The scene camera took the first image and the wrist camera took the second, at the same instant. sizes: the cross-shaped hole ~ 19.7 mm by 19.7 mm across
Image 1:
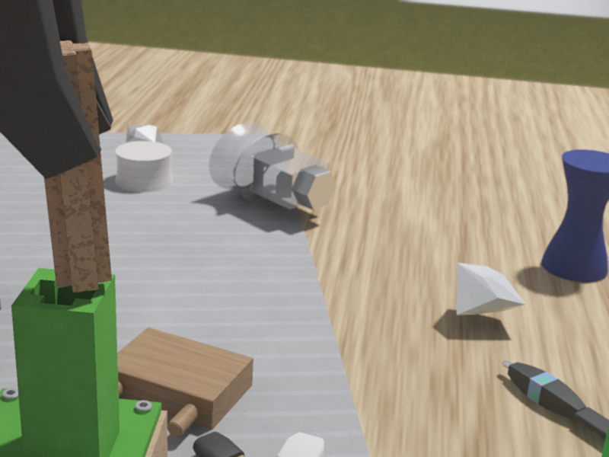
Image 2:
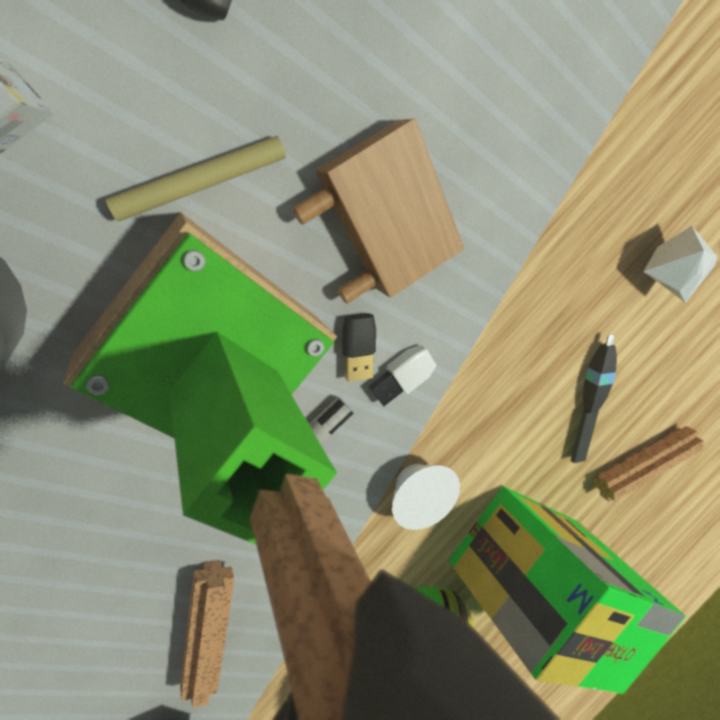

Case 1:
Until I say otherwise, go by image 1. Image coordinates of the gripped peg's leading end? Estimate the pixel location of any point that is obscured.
[83, 279]
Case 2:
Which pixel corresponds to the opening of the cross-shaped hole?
[64, 289]
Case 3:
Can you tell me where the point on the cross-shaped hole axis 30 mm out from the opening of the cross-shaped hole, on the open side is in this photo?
[60, 203]
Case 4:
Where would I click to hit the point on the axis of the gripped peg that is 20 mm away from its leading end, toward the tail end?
[77, 222]
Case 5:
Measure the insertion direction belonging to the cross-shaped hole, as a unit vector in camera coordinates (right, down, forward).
[-0.05, 0.91, 0.42]
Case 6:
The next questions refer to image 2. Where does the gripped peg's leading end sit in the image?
[289, 506]
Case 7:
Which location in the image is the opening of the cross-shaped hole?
[264, 493]
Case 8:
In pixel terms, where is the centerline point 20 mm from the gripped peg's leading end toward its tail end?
[311, 565]
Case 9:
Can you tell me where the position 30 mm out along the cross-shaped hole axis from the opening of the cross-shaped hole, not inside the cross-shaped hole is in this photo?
[298, 591]
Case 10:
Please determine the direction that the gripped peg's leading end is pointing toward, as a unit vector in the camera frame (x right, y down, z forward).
[-0.34, -0.33, 0.88]
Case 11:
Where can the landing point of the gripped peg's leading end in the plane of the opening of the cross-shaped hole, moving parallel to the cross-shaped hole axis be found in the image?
[286, 498]
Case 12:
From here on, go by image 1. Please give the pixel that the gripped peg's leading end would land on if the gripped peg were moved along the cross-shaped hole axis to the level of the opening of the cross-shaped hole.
[84, 289]
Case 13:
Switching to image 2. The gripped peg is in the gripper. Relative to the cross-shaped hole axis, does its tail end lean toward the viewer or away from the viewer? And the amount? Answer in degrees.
toward, 3°
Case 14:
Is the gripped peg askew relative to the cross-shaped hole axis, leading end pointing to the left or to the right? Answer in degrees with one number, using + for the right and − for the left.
1
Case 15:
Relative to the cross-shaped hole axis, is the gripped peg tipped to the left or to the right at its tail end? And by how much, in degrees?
left, 1°
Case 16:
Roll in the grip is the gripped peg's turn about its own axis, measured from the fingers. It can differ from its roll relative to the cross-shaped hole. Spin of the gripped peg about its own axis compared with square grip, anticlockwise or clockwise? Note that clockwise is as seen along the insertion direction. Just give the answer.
anticlockwise
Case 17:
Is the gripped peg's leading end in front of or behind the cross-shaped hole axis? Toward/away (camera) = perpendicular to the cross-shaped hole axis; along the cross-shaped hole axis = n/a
behind
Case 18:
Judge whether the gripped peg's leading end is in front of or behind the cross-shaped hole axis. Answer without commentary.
behind
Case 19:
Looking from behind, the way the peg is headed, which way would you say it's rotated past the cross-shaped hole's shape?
Counterclockwise.
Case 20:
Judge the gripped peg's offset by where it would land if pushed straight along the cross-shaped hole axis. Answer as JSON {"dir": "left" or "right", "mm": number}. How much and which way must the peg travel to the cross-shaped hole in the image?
{"dir": "left", "mm": 4.4}
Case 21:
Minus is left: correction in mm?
-4.4 mm
